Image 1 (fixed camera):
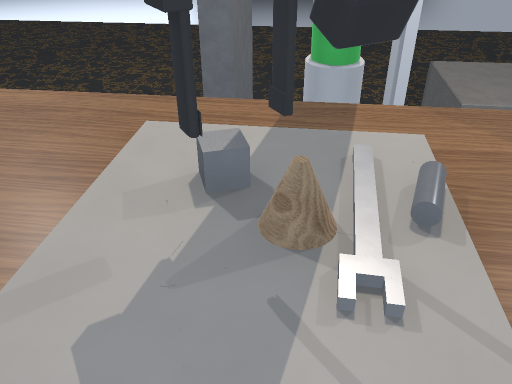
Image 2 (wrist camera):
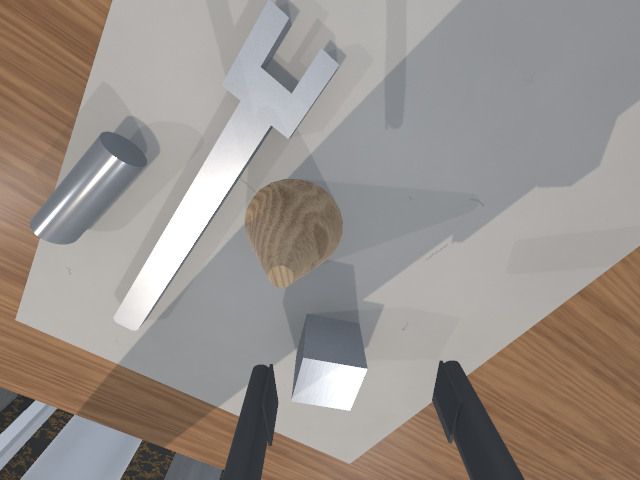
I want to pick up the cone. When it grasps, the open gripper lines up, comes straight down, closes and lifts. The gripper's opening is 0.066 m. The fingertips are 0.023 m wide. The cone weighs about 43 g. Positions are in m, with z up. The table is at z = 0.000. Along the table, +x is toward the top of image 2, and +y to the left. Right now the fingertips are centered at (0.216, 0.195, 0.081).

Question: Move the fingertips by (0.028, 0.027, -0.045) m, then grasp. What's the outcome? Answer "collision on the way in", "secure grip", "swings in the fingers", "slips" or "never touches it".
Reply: secure grip

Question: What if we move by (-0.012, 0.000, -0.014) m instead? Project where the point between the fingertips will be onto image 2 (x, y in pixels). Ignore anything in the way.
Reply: (350, 373)
